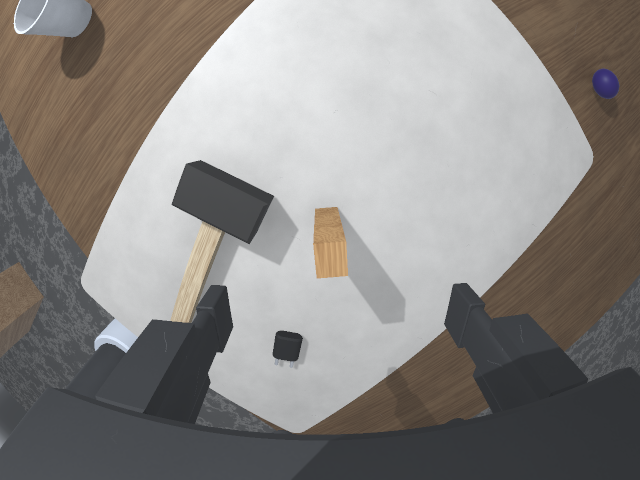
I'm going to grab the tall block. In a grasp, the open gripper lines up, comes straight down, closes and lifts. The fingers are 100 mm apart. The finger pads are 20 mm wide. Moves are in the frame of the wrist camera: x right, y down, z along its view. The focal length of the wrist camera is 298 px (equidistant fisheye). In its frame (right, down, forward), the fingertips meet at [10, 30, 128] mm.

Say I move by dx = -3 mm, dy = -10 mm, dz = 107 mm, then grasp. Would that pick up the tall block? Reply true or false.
true

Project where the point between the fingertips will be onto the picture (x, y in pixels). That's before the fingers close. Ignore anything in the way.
[327, 265]

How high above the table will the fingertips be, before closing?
71 mm

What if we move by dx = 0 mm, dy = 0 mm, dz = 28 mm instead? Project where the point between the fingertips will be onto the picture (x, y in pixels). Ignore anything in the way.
[338, 297]

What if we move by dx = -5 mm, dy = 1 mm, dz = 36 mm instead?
[328, 296]

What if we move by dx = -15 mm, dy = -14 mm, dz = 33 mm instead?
[310, 270]

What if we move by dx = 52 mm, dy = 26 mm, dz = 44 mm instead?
[419, 330]
